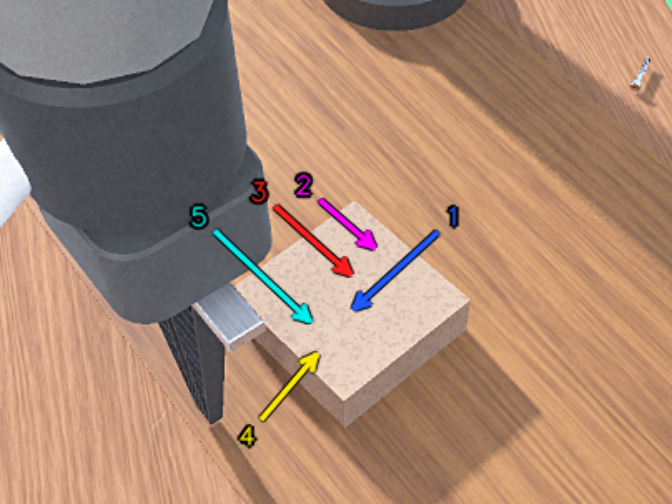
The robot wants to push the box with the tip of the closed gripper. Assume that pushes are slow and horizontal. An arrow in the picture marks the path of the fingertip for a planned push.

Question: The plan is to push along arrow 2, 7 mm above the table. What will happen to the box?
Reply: It slides, and turns clockwise by about 20° (seen from above).
